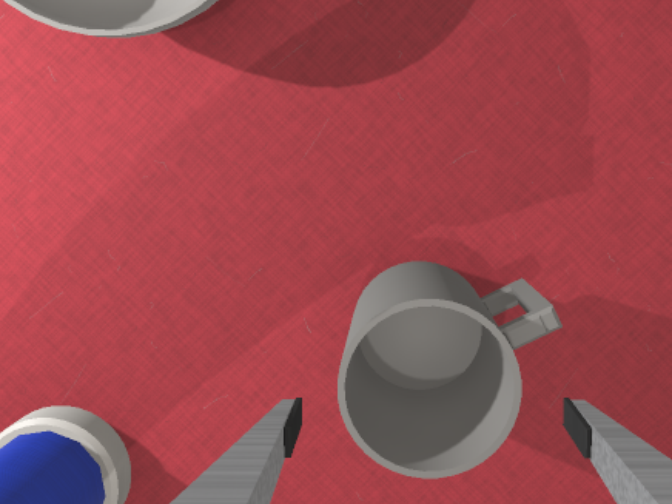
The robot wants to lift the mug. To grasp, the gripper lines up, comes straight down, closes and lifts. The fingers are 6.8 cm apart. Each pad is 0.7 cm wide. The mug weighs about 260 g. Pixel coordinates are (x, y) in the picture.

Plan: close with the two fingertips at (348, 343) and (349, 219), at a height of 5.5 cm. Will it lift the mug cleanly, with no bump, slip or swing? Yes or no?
No
